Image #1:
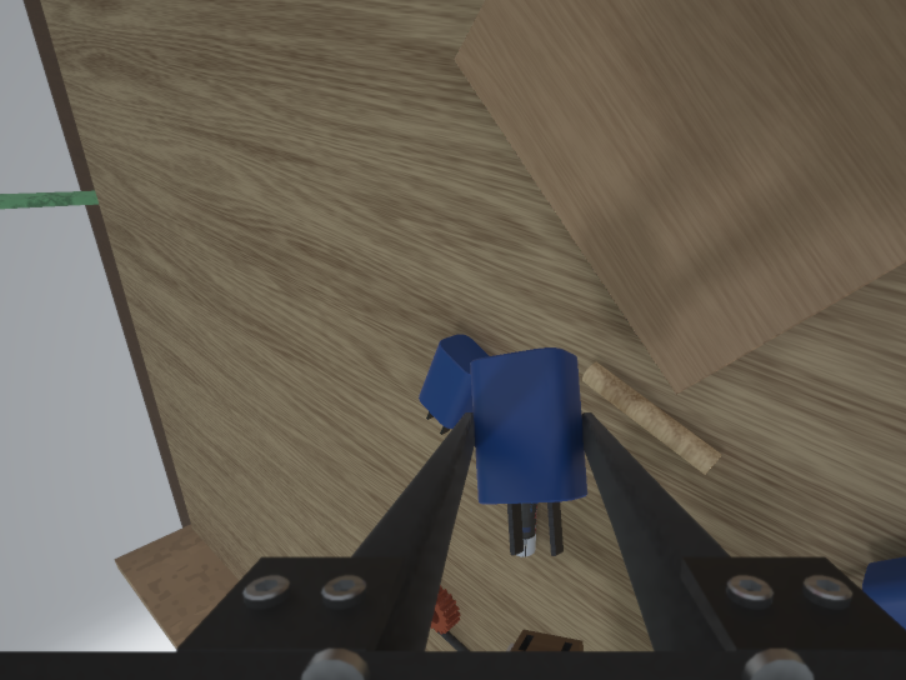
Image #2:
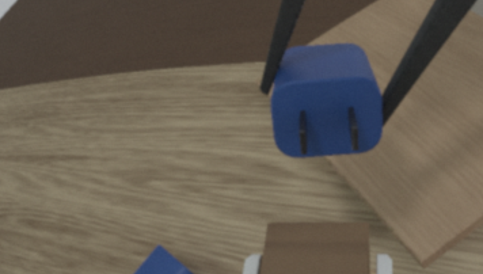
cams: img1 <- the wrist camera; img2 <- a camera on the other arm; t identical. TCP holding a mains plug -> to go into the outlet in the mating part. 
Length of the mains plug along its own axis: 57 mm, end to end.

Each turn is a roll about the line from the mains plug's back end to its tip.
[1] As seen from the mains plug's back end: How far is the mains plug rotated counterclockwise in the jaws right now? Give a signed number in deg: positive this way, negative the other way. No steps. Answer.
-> -25

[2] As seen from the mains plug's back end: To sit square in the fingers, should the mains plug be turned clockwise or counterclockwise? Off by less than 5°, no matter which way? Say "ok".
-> counterclockwise
